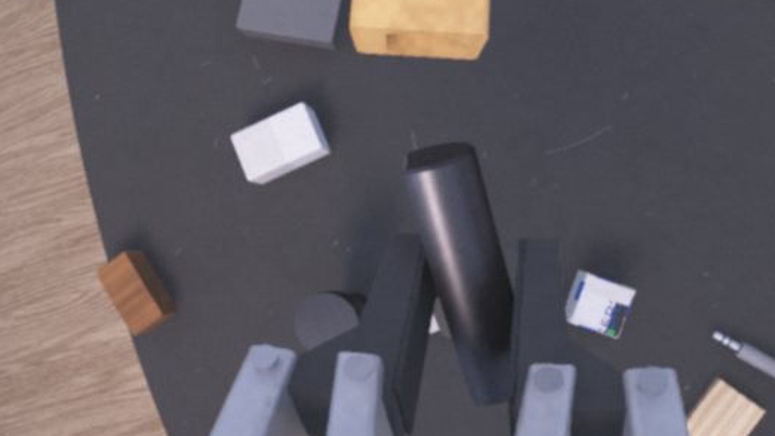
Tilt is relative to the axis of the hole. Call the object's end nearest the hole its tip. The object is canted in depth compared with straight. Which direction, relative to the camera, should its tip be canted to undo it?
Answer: Away from the camera
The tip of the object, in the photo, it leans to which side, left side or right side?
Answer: left
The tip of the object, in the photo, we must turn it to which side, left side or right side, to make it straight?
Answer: right
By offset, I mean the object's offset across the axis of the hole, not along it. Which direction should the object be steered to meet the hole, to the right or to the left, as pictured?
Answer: It should be steered to the left.
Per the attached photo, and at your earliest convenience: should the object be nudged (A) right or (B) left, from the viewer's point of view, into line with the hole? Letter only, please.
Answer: B
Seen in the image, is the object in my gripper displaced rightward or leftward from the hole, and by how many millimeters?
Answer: Rightward, 2.9 mm
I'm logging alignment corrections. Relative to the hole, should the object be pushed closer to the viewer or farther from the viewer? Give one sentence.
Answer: It should be pushed farther from the viewer.
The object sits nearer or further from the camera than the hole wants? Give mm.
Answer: Nearer, 5.1 mm.
